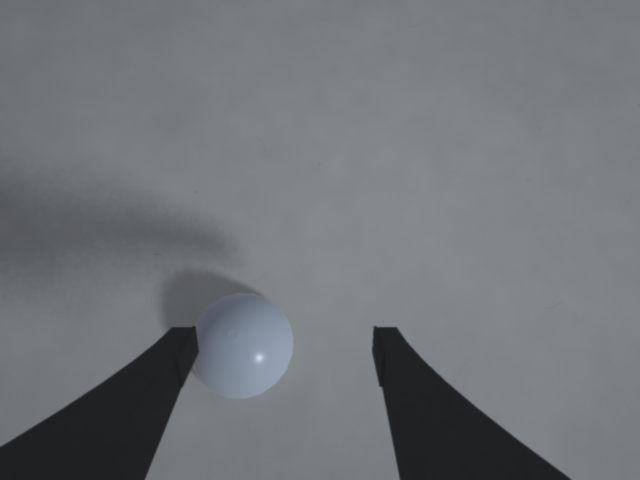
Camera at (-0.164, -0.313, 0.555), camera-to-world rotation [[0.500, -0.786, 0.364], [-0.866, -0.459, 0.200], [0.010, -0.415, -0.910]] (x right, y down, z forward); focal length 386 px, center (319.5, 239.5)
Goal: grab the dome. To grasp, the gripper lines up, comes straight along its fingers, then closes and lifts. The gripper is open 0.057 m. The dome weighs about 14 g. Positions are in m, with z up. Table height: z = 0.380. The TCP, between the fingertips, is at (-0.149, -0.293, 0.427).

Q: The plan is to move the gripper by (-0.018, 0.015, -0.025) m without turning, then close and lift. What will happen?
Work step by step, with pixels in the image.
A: Open fingertips: (153, 373) and (305, 372)
Their height above the table: 0.022 m
Way in: clear.
Between the pads: nothing. They close 0.004 m short of it.
Answer: The fingers miss it, and close on air.

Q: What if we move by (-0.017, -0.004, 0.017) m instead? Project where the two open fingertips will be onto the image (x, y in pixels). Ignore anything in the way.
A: (153, 389) and (365, 388)

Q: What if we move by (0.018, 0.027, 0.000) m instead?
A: (166, 255) and (326, 255)
